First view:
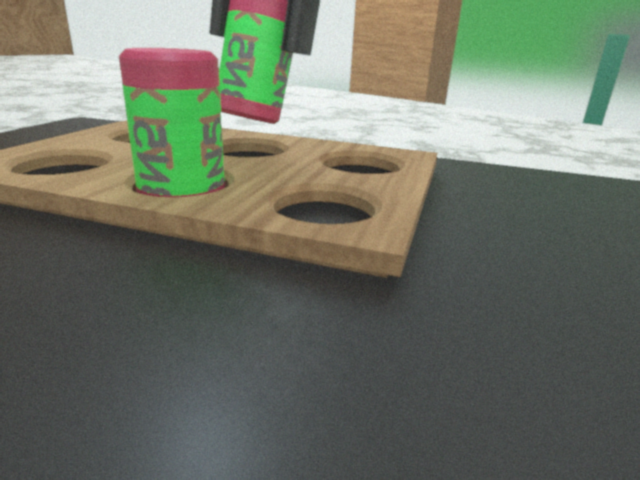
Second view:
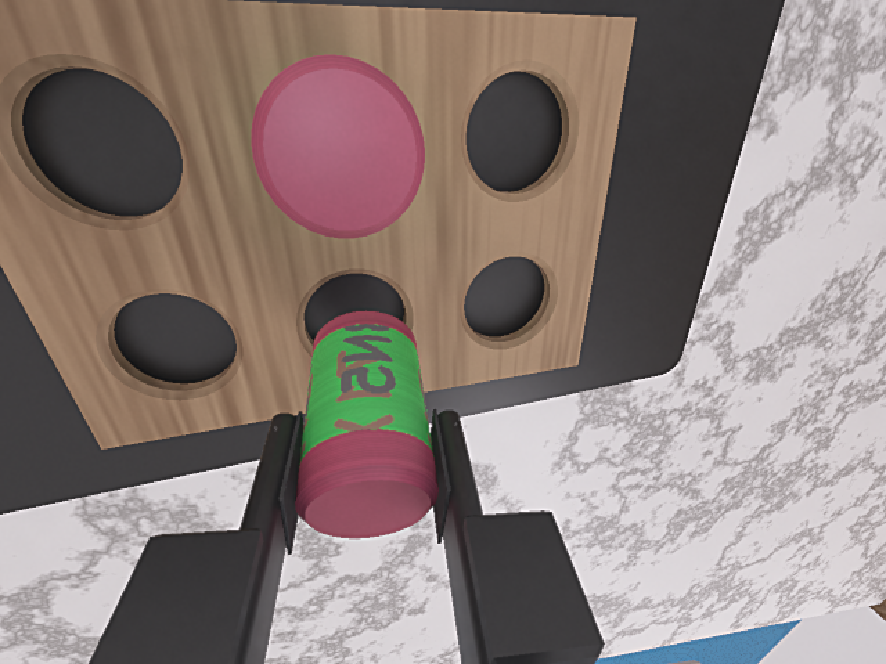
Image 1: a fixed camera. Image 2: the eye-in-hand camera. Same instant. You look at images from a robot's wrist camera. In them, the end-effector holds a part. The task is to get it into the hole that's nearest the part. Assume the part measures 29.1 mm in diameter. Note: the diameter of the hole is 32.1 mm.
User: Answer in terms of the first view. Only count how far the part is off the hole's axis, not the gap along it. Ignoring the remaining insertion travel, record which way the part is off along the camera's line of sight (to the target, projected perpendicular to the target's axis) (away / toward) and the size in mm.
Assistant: Away, 1.7 mm
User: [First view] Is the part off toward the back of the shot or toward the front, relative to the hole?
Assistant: Toward the back
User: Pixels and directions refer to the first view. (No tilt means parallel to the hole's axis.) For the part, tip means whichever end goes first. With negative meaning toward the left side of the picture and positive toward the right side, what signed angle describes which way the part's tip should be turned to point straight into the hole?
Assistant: +12.0°
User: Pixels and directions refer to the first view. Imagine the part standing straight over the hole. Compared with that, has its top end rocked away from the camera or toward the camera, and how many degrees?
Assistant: Away from the camera, 9.8 degrees.
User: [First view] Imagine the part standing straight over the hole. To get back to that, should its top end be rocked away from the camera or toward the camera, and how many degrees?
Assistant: Toward the camera, 9.8 degrees.
